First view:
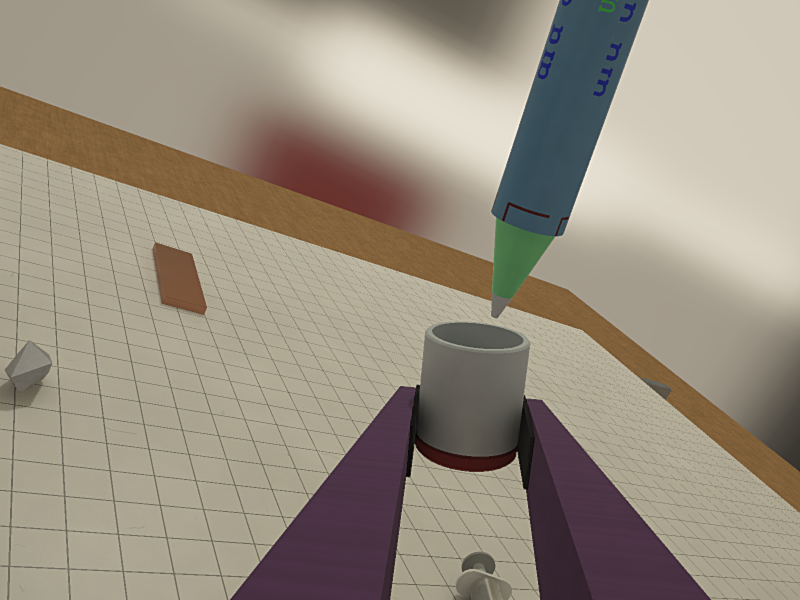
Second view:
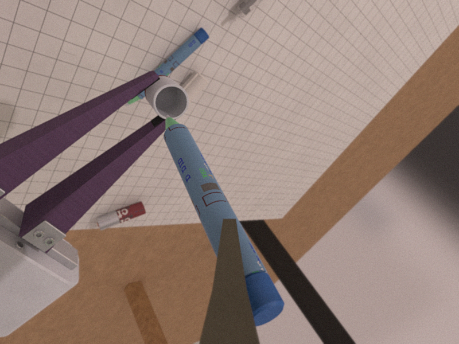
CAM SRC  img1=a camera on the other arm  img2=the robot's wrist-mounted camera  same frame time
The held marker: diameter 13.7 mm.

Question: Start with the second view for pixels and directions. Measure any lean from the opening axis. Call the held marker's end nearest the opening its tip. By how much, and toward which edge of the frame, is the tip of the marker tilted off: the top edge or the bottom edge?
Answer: 13° toward the top edge
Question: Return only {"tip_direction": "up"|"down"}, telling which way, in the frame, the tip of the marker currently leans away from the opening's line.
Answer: {"tip_direction": "up"}
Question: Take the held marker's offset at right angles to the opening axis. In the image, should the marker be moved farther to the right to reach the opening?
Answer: Yes
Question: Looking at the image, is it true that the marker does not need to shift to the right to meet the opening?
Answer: No
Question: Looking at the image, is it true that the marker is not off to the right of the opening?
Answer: Yes
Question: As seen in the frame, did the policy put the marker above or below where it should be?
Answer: Below
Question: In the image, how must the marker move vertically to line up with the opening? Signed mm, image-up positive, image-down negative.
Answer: +6 mm
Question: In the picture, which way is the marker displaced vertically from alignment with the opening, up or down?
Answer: Down
